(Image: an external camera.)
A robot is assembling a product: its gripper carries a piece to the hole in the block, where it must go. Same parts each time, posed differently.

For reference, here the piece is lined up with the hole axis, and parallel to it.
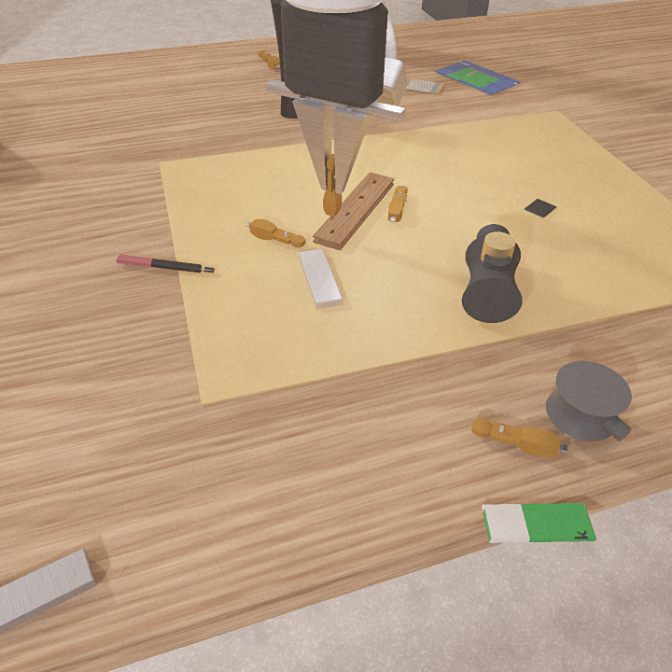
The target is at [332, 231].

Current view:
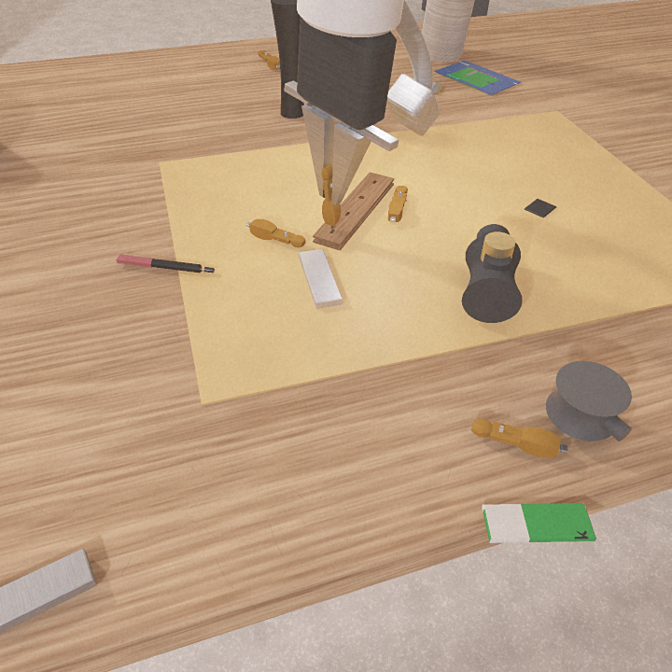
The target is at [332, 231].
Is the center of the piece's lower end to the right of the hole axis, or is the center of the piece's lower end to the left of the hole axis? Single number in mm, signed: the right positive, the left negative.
1
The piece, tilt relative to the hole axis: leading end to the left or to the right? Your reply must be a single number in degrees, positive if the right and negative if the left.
6
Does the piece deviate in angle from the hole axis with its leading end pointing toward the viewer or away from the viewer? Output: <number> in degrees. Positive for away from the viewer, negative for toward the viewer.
-3
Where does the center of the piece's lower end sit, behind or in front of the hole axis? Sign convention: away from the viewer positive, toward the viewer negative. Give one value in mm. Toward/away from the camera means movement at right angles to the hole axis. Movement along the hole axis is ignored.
1
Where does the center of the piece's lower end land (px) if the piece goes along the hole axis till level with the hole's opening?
[333, 230]
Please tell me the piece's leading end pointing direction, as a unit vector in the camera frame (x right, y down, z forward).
[0.09, 0.74, 0.67]

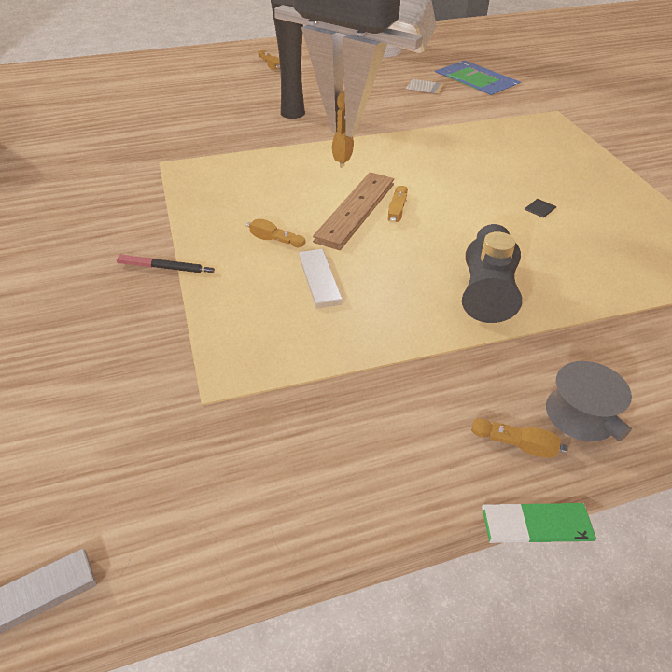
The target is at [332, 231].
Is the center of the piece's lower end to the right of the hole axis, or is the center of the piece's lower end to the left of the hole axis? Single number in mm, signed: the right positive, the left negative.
7
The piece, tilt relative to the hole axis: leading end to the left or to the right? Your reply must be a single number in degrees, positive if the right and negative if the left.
-1
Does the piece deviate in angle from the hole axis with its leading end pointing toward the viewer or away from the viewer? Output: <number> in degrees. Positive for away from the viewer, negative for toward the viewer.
-1
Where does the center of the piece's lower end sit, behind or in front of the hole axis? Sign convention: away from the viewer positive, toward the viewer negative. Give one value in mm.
-4
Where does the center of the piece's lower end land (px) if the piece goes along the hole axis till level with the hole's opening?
[341, 234]
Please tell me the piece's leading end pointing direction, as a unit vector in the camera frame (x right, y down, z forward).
[-0.02, 0.72, 0.69]

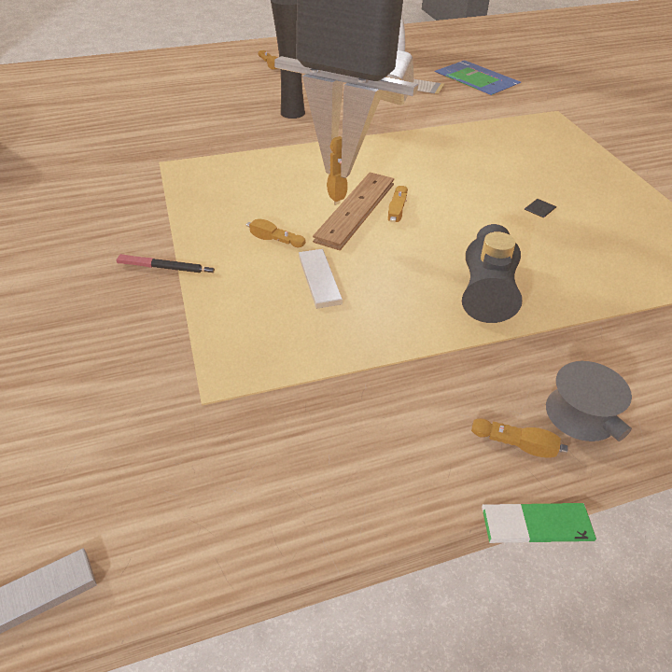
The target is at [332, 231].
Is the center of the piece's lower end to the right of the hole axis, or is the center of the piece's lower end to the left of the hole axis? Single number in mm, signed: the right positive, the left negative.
3
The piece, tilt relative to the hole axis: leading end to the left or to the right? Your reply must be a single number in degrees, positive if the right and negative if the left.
0
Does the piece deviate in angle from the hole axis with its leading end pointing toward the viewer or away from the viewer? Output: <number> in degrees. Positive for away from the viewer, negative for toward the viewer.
0
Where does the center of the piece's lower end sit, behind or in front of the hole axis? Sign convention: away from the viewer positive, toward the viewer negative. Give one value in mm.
-2
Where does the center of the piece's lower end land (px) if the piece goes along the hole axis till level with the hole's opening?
[336, 232]
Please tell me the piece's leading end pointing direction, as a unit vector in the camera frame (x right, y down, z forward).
[-0.02, 0.71, 0.71]

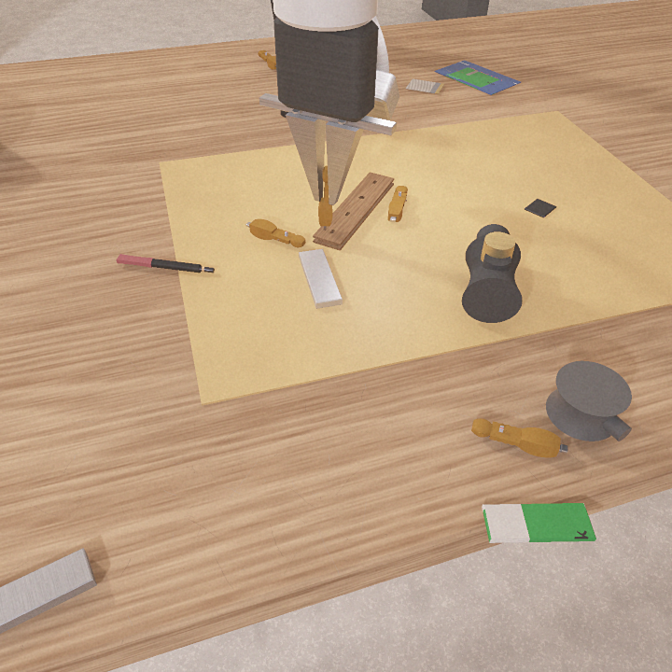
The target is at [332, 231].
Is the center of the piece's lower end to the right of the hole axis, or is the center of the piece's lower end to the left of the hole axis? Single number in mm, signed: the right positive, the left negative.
-6
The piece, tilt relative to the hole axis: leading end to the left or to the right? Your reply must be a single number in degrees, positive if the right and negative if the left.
-2
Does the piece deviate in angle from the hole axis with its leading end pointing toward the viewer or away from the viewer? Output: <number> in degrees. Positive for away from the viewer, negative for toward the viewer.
0
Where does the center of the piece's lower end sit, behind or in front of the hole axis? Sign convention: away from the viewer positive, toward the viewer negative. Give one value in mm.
1
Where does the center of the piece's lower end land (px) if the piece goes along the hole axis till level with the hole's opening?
[324, 230]
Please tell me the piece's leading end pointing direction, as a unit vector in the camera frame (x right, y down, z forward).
[-0.05, 0.70, 0.71]

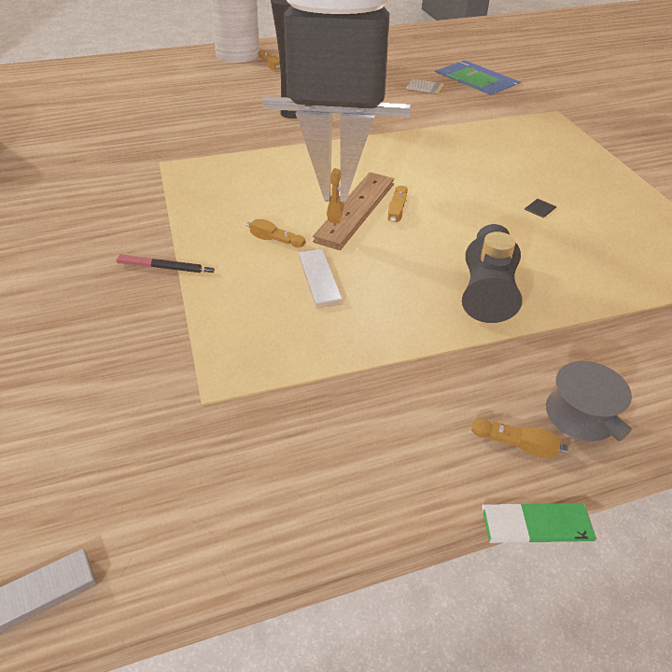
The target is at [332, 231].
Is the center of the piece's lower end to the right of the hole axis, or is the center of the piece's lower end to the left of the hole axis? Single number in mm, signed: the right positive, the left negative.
2
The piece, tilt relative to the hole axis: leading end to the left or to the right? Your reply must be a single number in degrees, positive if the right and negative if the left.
0
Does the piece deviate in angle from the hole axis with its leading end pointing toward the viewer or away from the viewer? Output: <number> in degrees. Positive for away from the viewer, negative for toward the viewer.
12
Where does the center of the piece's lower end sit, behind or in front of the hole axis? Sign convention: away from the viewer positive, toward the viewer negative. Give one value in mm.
1
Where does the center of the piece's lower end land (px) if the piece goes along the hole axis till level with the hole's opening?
[335, 231]
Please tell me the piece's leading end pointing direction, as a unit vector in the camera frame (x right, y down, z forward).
[-0.01, 0.54, 0.84]

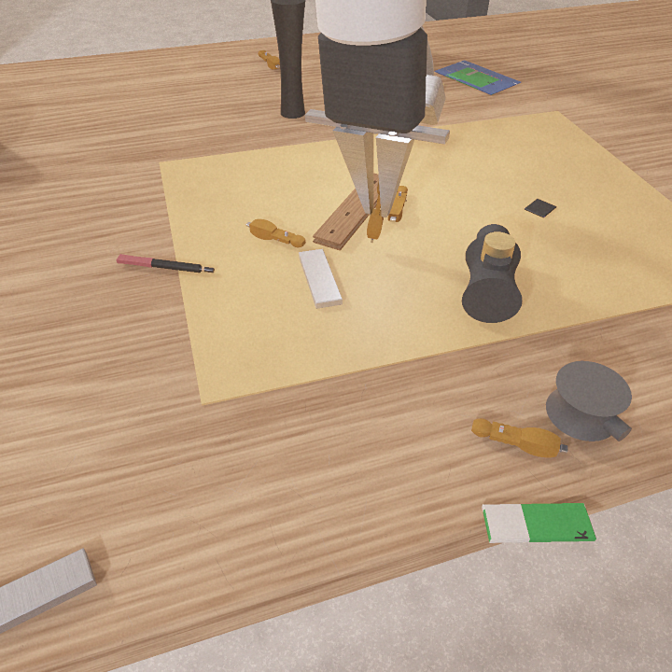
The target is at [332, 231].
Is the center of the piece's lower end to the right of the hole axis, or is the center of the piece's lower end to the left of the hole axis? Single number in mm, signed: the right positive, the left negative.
31
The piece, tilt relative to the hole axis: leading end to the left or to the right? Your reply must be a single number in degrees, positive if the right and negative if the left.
-6
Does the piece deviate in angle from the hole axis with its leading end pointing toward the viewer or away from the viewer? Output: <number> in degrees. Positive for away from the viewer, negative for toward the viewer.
-1
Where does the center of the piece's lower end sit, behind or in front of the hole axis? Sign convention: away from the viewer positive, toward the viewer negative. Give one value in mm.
-14
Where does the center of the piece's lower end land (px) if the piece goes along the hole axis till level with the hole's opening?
[372, 243]
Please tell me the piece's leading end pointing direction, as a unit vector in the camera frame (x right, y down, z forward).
[-0.11, 0.71, 0.69]

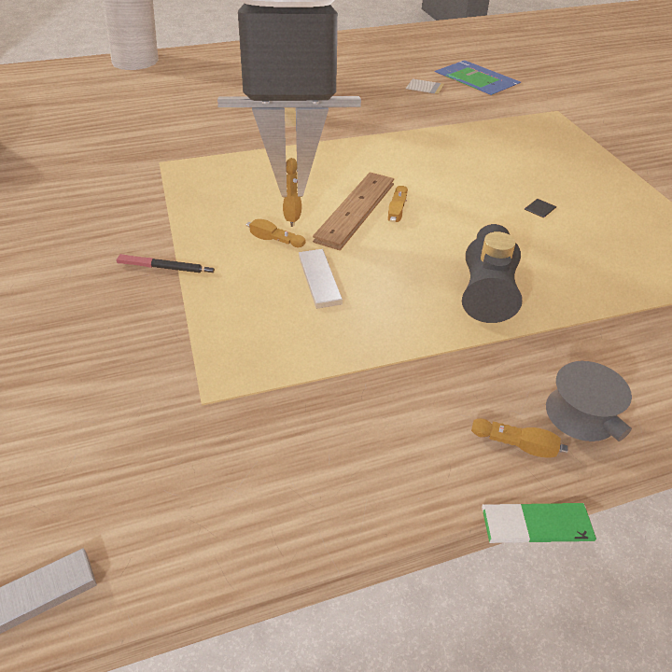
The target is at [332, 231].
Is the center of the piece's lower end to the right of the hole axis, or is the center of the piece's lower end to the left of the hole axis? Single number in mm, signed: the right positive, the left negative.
-31
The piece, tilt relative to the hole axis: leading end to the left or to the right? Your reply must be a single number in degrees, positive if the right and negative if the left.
-1
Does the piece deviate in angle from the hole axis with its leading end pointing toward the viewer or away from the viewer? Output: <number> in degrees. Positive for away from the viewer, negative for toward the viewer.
-11
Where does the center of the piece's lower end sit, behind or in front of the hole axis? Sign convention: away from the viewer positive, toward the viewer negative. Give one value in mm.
6
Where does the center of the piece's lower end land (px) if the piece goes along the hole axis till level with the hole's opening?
[292, 227]
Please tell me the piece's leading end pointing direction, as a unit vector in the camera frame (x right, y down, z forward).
[-0.02, 0.83, 0.56]
